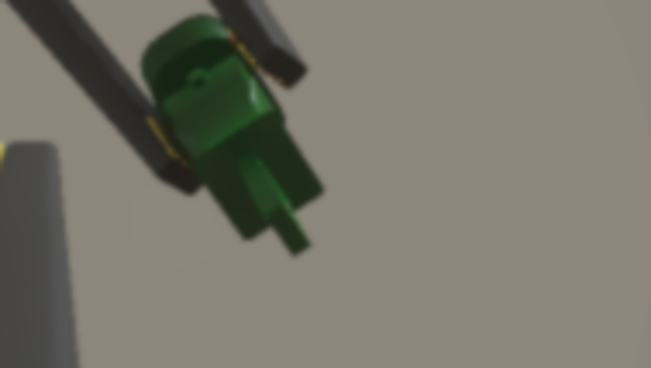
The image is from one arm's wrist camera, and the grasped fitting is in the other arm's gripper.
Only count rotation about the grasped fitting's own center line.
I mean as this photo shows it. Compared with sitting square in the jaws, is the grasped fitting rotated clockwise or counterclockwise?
Clockwise

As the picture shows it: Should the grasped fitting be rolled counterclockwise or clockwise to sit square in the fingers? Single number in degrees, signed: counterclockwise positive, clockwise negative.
+16.7

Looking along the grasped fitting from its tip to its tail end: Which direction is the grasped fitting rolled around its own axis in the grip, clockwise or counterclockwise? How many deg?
Clockwise, 16.7 deg

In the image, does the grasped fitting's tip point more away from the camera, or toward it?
Toward
